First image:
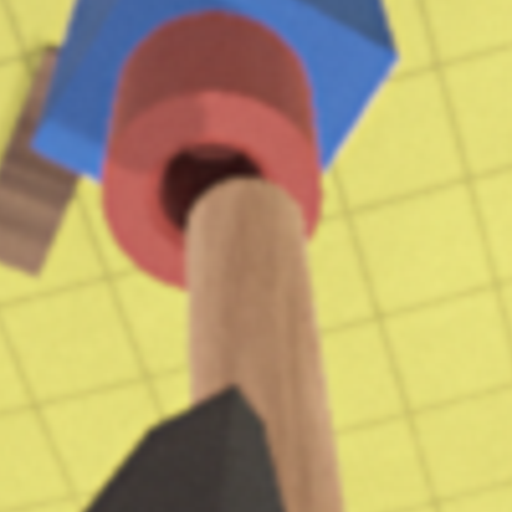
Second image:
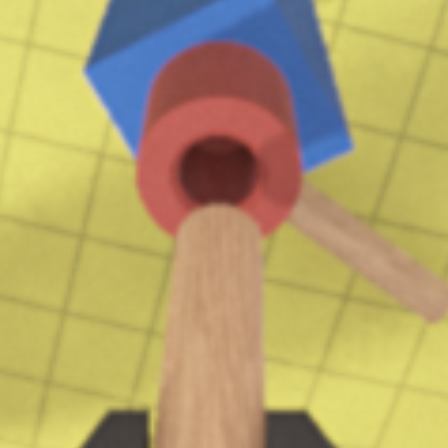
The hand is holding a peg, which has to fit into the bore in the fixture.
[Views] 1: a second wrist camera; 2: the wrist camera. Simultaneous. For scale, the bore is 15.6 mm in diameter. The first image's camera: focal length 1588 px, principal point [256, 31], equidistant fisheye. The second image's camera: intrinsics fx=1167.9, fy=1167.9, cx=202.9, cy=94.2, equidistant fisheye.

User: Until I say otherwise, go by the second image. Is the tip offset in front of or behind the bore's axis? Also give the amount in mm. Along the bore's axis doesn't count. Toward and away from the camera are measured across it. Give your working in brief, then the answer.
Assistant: The second image: tip at [219, 243], bore at [219, 176]
The first image: tip at [246, 231], bore at [211, 197]
Let g be the gap along the axis, d the offset away from the second image's camera, and s the offset to the right in the second image
s ≈ 0.2 mm
In the second image it looks 11.9 mm out along the axis: 0.41 g + 0.91 d = 11.9
In the first image it looks 4.4 mm out along the axis: 0.43 g - 0.48 d - 0.76 s = 4.4
Solving: g = 16.8 mm, d = 5.5 mm
Final answer: 5.5 mm behind

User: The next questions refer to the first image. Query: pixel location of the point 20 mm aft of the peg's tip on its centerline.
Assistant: [252, 307]

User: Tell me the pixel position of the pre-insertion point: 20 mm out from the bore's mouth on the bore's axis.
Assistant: [210, 263]

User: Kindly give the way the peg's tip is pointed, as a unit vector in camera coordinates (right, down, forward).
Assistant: [-0.04, -0.34, 0.94]

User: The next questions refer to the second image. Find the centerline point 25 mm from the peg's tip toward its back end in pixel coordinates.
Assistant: [215, 317]

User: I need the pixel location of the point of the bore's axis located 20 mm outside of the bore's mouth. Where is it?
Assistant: [218, 223]

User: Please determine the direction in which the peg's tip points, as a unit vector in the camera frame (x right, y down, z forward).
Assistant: [0.04, -0.36, 0.93]

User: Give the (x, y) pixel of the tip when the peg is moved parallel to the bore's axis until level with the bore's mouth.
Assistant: [219, 203]

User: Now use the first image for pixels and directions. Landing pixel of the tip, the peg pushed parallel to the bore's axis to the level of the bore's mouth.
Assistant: [245, 177]

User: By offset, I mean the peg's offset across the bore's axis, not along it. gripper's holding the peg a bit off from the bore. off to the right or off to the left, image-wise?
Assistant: to the right
